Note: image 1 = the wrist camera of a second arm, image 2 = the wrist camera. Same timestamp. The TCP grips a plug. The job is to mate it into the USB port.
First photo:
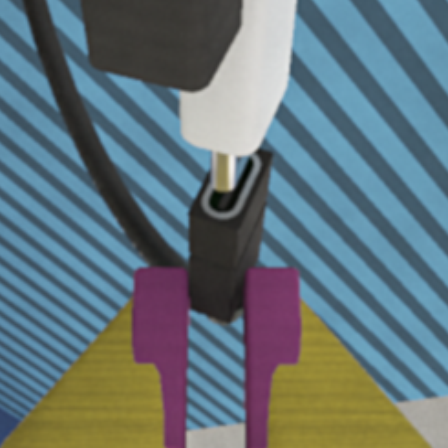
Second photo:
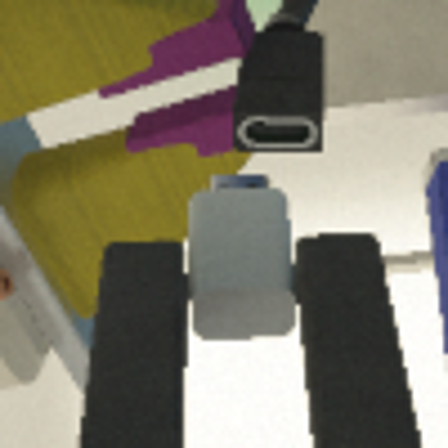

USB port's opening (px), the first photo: (231, 182)
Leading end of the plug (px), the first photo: (233, 163)
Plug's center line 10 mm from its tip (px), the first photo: (236, 85)
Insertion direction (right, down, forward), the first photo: [0.01, 0.51, 0.86]
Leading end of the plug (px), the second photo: (237, 182)
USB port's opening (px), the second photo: (277, 132)
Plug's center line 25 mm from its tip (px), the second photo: (242, 302)
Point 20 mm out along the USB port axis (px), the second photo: (270, 222)
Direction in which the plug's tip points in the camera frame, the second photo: [0.04, -0.58, 0.81]
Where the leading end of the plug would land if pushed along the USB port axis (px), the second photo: (242, 141)
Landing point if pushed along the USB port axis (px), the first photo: (229, 218)
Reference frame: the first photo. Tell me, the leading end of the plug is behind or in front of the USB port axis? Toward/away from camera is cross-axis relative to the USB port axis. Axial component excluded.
In front
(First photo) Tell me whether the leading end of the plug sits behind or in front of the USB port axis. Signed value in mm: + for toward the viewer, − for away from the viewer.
+5
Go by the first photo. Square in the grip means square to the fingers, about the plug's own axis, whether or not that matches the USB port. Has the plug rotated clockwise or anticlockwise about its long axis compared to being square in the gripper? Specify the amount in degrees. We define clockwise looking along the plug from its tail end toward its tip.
0°
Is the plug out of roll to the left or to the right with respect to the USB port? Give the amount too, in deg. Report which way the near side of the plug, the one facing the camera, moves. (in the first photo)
Right, 1°
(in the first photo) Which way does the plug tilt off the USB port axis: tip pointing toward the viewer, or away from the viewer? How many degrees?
Toward, 6°
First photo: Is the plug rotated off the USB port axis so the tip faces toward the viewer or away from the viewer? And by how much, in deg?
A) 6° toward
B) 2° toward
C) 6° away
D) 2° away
A
